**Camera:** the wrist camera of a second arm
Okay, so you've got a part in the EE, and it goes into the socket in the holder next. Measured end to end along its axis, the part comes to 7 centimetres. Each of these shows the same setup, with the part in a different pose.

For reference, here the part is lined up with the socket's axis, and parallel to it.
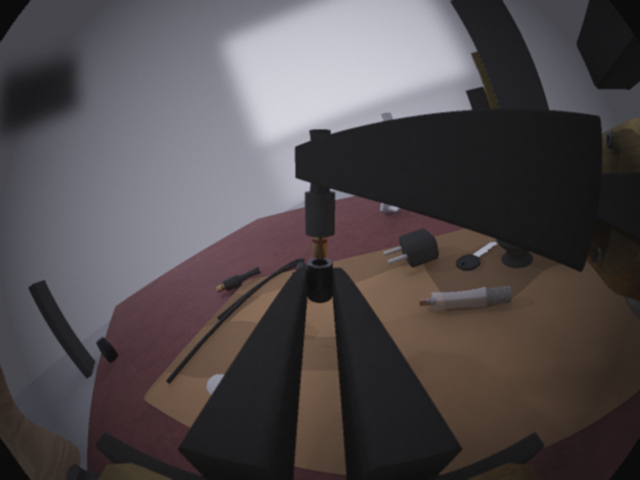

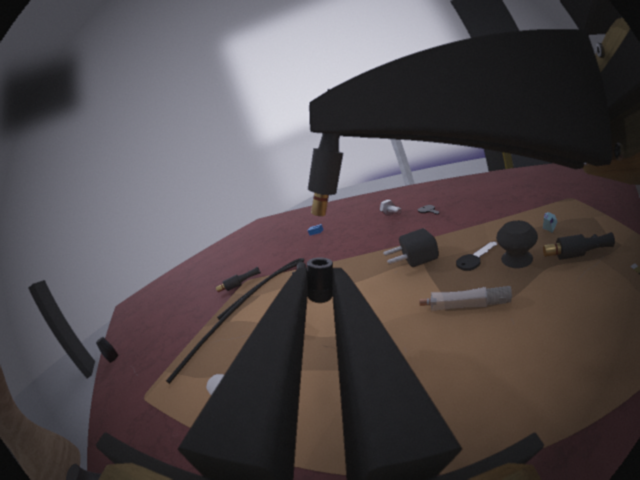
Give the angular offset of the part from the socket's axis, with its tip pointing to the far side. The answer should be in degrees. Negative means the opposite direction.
8
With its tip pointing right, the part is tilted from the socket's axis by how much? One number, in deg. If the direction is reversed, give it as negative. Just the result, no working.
-9

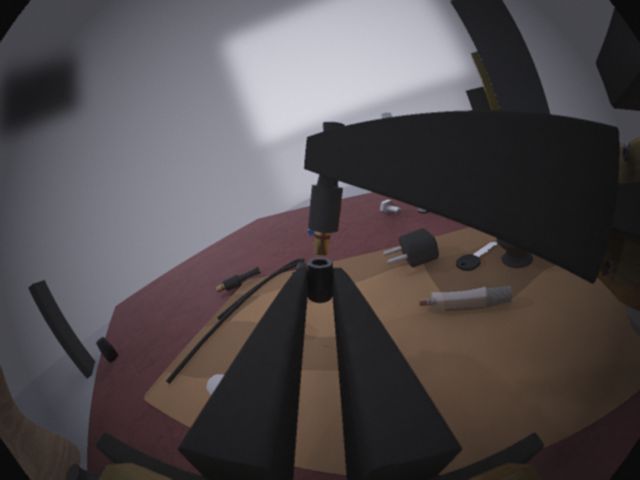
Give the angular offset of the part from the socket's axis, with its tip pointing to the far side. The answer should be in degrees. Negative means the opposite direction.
-1
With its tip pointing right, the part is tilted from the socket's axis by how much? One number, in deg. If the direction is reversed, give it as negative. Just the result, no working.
-5

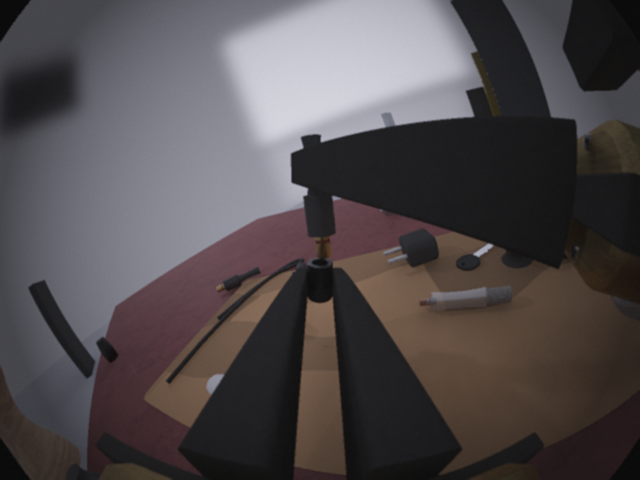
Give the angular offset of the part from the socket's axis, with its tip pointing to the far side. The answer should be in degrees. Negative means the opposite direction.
-4
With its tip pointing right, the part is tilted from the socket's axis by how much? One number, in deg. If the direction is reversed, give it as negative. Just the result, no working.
6

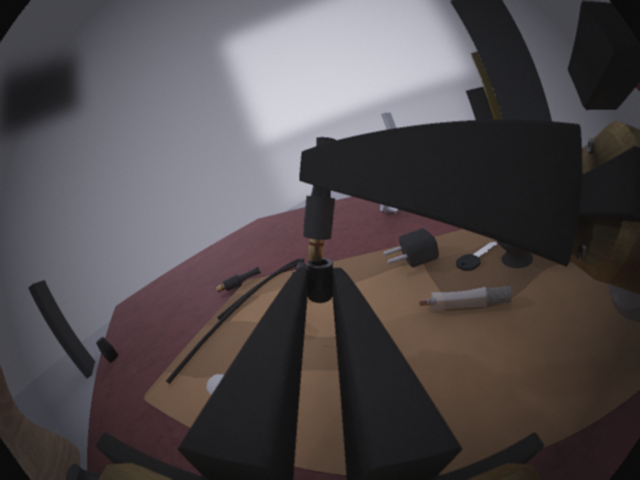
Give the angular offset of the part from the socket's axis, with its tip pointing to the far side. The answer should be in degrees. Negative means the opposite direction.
-5
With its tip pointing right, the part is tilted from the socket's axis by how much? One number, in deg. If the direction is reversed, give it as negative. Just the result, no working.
-5
